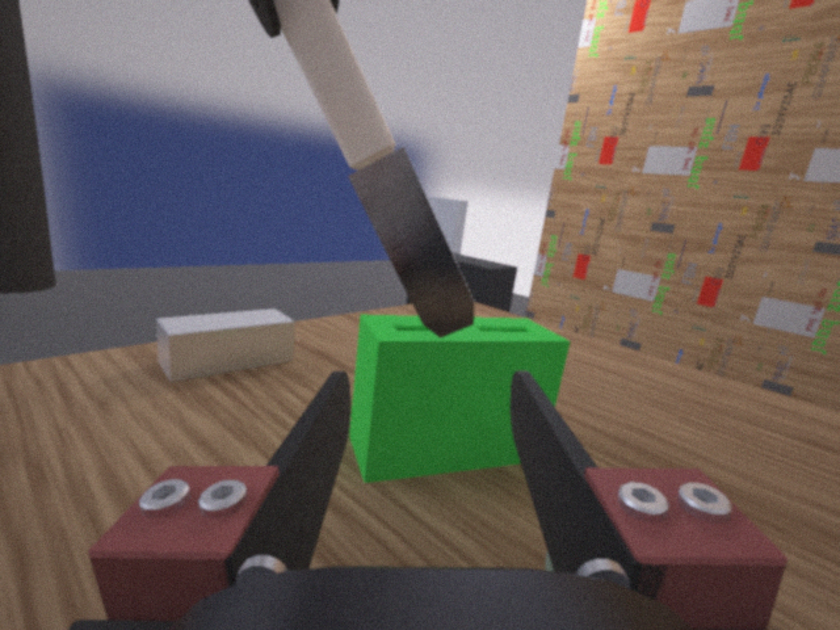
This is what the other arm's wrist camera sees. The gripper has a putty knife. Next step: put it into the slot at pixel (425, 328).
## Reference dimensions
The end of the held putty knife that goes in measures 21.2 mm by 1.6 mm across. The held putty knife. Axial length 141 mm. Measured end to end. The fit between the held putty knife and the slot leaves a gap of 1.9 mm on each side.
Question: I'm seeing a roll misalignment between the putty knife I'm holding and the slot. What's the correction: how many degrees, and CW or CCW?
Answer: 25° CCW
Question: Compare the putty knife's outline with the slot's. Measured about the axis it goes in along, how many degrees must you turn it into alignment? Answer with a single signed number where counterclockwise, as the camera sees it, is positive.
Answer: +25 degrees
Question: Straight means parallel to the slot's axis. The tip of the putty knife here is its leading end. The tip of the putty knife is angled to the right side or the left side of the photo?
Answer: It is angled to the right side.
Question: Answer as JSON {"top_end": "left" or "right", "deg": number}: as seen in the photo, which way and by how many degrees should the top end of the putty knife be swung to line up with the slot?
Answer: {"top_end": "right", "deg": 32}
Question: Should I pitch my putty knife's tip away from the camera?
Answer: No.
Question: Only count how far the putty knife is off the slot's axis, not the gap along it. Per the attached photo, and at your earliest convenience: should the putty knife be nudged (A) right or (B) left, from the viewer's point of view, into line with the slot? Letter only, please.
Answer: B
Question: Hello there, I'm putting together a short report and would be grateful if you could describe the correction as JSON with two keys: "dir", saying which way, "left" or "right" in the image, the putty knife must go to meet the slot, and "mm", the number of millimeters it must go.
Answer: {"dir": "left", "mm": 12}
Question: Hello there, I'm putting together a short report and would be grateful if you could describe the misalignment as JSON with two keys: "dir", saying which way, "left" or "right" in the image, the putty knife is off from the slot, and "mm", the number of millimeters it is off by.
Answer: {"dir": "right", "mm": 12}
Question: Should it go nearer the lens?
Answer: No
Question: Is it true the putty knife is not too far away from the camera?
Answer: Yes
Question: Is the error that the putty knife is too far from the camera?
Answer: No
